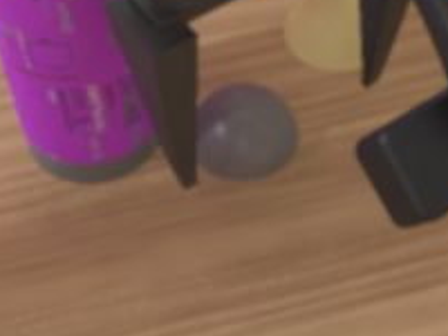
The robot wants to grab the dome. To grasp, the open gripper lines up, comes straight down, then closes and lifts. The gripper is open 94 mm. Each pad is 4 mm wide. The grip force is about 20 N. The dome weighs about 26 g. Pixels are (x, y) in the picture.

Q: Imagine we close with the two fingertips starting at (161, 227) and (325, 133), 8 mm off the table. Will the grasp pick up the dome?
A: No.
